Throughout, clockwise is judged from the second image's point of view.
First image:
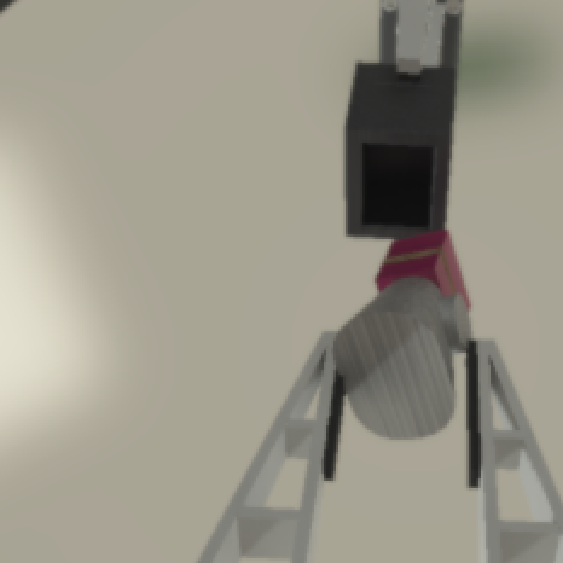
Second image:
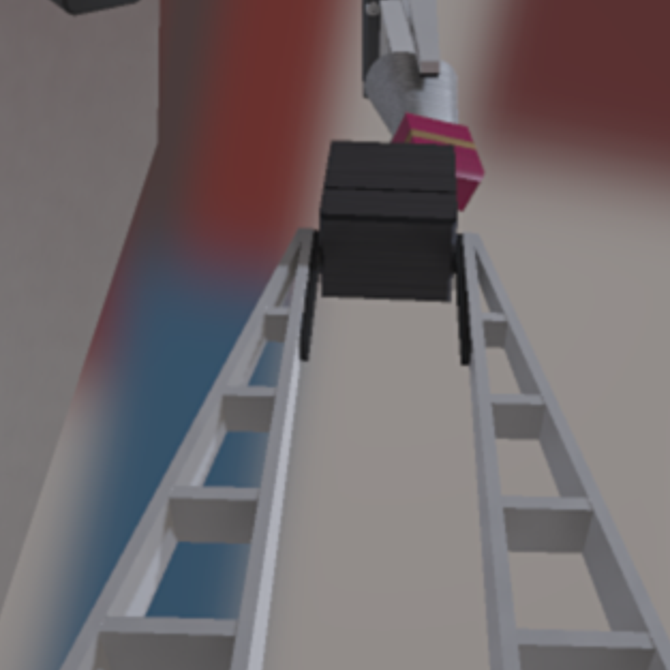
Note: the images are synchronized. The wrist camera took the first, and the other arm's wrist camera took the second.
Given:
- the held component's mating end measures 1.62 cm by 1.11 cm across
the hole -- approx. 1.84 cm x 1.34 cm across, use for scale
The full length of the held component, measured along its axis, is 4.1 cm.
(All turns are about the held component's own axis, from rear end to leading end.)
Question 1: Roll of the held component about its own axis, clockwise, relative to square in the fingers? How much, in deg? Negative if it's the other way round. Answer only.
19.5
